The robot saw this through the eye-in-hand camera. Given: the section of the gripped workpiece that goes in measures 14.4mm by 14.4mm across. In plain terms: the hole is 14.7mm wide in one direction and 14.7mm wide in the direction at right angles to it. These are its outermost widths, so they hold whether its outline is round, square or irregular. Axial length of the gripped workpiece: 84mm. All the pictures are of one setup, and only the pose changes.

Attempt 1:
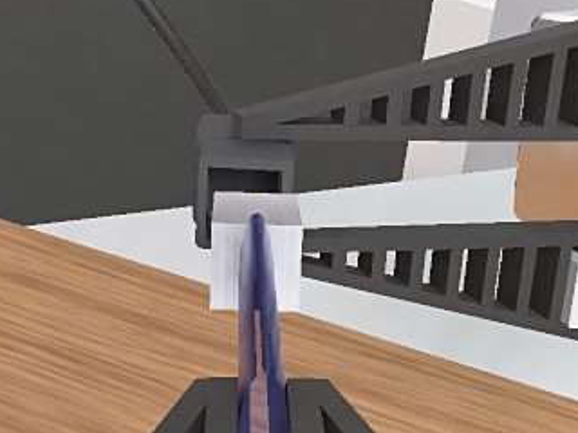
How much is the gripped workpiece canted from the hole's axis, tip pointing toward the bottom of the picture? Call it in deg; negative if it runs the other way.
0
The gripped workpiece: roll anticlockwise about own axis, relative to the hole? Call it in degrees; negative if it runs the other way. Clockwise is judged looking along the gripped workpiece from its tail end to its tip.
1
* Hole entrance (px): (243, 205)
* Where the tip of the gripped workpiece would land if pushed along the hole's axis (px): (253, 203)
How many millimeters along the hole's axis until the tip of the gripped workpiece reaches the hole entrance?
Can't tell exactly from nearly end-on: about 2 to 24 mm. A side view would settle it.

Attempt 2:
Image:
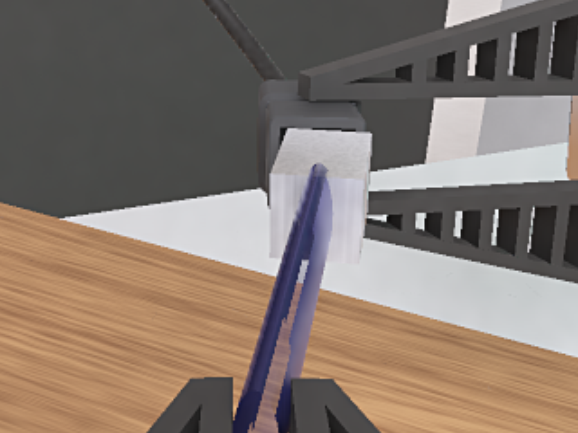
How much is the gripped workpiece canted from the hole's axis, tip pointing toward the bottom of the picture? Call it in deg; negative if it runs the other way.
-9
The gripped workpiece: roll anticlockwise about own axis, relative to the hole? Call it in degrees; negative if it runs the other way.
0
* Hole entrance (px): (316, 165)
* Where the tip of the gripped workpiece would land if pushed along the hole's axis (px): (319, 145)
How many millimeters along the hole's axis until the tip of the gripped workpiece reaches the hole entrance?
Can't tell exactly from nearly end-on: about 3 to 25 mm. A side view would settle it.

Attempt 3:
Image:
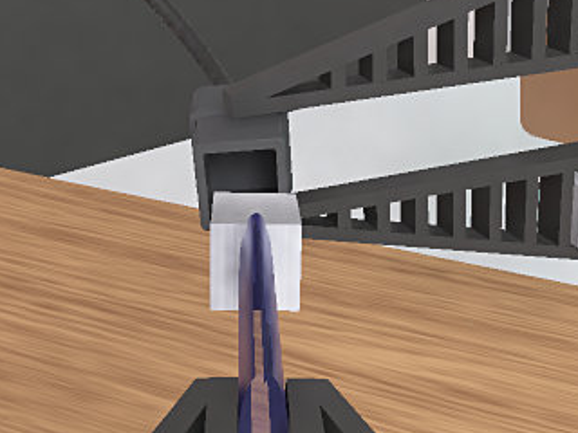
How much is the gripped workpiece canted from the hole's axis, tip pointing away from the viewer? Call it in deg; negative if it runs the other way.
6
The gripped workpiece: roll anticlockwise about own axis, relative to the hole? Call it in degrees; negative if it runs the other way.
-5
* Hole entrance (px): (242, 185)
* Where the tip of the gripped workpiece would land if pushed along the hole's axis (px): (252, 179)
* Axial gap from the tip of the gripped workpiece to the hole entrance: 28.8 mm

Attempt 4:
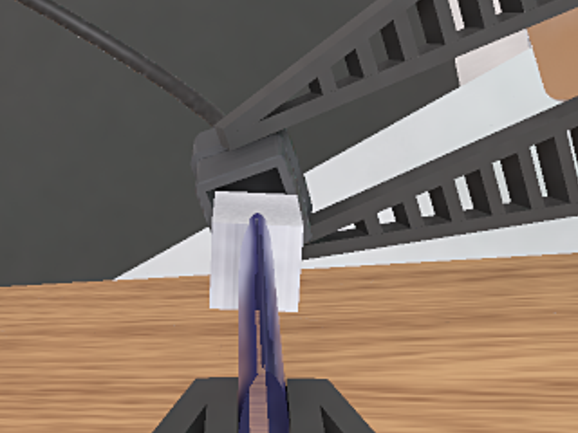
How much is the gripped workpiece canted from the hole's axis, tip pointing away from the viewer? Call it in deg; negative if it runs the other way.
1
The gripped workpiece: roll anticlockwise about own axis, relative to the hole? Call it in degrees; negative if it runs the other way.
-22
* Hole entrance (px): (254, 213)
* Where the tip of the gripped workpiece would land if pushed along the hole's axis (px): (252, 204)
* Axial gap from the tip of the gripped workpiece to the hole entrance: 18.2 mm

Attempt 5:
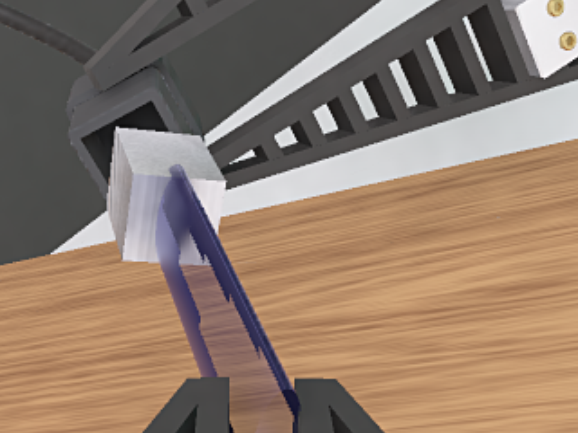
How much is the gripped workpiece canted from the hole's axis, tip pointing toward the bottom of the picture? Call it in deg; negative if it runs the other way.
-6
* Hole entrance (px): (136, 154)
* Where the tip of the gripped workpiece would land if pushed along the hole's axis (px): (151, 153)
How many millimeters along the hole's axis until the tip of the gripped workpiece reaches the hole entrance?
Can't tell exactly from nearly end-on: about 0 to 15 mm. A side view would settle it.

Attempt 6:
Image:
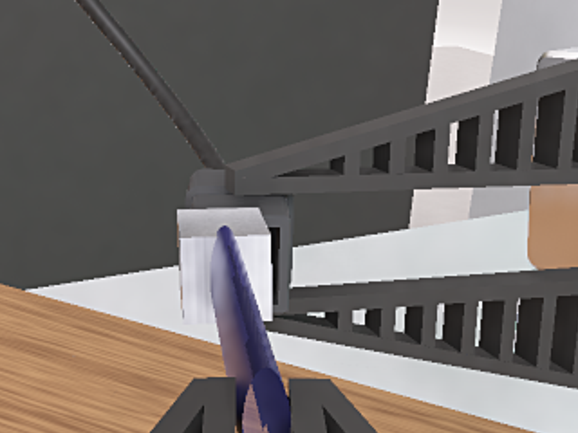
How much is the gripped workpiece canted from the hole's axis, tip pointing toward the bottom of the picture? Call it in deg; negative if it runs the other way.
-1
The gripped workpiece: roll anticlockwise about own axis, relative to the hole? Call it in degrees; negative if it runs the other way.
2
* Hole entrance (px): (239, 265)
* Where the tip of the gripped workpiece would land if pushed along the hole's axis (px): (218, 244)
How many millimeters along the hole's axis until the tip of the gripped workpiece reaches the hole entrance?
Can't tell exactly from nearly end-on: about 0 to 6 mm. A side view would settle it.
